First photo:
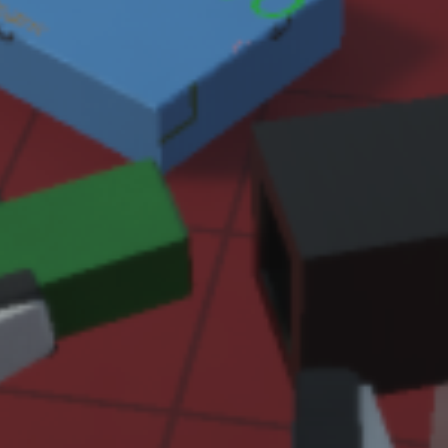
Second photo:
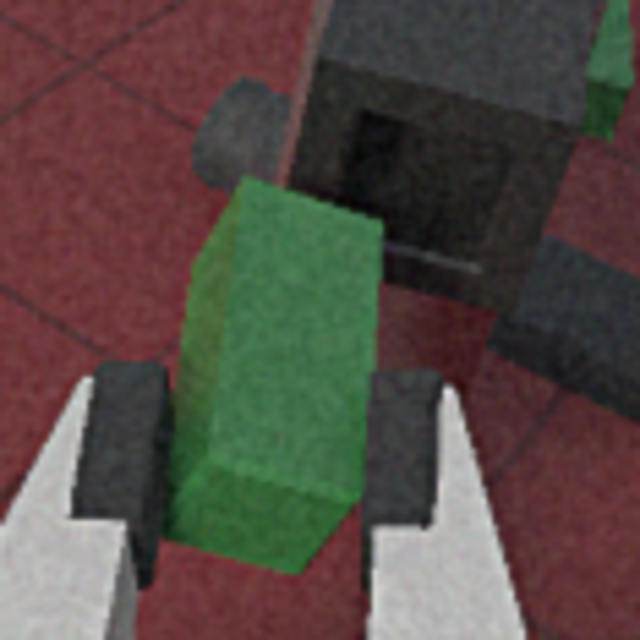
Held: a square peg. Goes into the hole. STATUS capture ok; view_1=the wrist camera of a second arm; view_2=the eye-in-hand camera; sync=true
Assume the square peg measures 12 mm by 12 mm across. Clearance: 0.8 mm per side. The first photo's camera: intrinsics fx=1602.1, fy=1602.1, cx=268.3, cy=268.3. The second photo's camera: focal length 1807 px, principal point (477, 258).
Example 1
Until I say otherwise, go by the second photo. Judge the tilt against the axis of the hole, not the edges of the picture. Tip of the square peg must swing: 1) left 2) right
2

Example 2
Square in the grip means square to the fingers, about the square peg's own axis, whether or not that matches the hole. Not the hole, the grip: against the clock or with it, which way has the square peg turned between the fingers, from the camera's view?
with

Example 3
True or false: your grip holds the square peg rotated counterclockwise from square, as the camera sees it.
False

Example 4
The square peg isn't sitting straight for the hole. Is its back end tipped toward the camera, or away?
Away

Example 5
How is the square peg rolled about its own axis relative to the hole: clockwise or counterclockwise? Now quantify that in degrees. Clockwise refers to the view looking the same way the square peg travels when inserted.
13° clockwise

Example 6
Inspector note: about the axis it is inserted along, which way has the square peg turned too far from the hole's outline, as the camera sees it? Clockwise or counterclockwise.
clockwise
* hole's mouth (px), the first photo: (275, 266)
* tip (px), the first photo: (176, 225)
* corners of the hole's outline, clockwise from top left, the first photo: (260, 181), (290, 262), (289, 352), (261, 271)
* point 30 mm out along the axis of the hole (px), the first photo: (4, 312)
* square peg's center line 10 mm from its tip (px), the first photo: (93, 252)
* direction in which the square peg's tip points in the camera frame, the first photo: [0.93, -0.31, 0.19]
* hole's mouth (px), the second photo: (419, 193)
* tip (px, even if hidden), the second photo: (287, 238)
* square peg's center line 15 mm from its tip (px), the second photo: (271, 380)
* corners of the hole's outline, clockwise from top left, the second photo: (359, 113), (515, 154), (476, 268), (328, 230)
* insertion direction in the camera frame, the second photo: [0.10, -0.66, 0.75]
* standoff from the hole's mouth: 9.2 mm
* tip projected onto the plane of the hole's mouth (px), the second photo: (306, 169)
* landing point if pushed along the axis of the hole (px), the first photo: (254, 213)

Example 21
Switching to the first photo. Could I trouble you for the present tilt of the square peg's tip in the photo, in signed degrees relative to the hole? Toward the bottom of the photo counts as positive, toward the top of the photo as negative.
-8°

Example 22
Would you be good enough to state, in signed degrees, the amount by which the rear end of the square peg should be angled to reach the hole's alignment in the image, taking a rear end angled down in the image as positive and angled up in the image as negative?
-8°
